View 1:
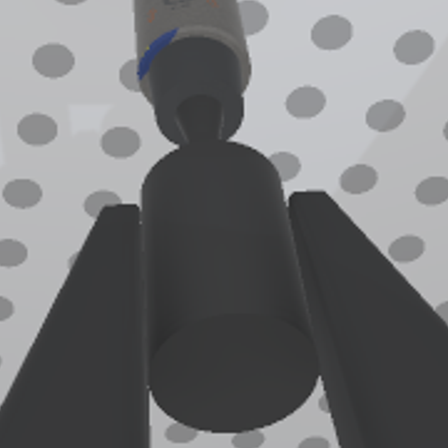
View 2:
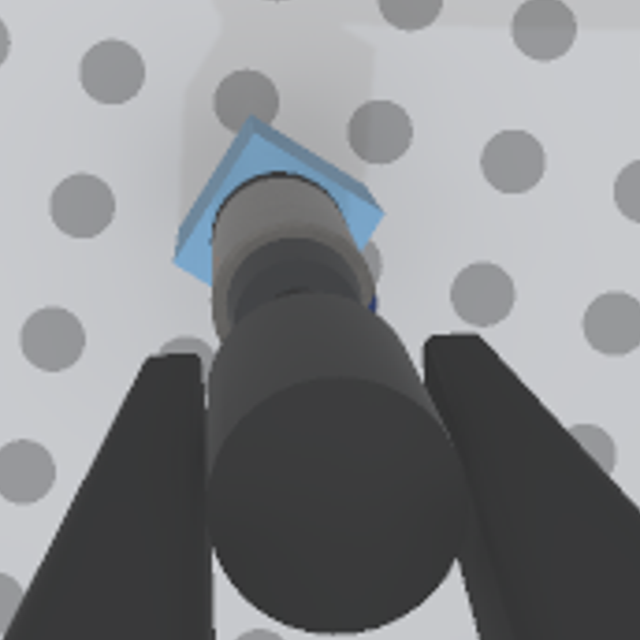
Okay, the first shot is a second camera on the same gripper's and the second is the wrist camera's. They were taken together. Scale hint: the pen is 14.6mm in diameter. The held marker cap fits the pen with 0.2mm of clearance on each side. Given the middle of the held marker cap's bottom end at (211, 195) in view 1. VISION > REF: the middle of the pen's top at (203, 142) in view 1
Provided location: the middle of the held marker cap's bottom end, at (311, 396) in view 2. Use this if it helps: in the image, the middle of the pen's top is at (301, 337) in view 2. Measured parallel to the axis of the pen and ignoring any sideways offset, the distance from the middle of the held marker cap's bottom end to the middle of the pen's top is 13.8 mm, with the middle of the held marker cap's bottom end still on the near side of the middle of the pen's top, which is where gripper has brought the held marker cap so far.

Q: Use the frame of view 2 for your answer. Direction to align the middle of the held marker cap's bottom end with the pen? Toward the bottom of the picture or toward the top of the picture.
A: up
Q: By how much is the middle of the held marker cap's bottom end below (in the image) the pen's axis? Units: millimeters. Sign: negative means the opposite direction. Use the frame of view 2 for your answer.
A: 2.3
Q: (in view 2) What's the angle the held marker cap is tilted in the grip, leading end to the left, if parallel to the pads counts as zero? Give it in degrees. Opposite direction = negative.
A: 0
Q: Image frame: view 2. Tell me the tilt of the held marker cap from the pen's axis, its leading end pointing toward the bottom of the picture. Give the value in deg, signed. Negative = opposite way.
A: -1
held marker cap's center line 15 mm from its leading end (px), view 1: (221, 277)
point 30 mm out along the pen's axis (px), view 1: (224, 300)
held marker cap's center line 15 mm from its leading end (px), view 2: (323, 445)
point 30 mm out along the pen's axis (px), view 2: (320, 416)
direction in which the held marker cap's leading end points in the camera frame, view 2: [-0.03, -0.06, 1.00]
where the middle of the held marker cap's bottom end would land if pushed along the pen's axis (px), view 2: (304, 361)
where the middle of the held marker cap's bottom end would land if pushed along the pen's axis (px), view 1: (202, 129)
